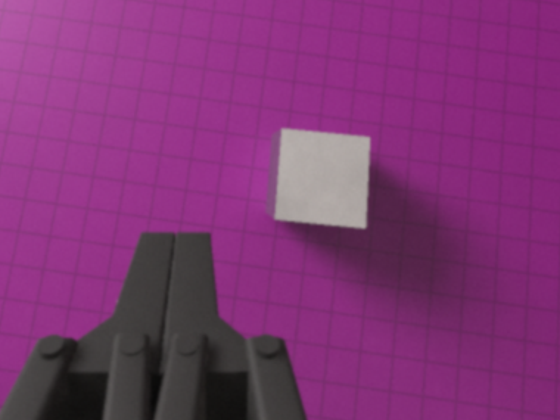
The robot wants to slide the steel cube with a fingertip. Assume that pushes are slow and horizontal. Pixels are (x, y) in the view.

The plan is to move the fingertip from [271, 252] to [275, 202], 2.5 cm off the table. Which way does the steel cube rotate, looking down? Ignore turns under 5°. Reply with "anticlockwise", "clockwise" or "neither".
clockwise
